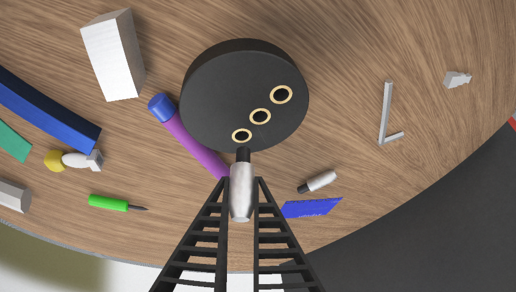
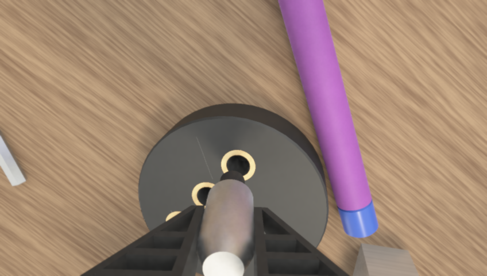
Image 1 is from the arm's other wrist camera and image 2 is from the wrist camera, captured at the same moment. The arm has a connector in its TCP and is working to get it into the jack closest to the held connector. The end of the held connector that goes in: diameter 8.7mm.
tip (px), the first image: (243, 148)
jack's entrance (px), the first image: (241, 135)
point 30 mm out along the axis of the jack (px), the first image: (246, 174)
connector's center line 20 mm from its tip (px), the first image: (242, 177)
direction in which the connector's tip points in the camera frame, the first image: [0.00, -0.79, 0.61]
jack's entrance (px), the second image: (238, 165)
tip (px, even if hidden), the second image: (232, 180)
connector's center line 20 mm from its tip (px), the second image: (229, 210)
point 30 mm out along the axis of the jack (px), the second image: (221, 210)
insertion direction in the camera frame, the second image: [0.16, -0.37, 0.92]
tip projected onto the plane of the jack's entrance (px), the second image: (238, 166)
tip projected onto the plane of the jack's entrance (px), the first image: (241, 135)
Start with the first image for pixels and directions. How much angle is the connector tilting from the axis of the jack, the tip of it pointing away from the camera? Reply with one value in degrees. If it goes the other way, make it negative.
-3
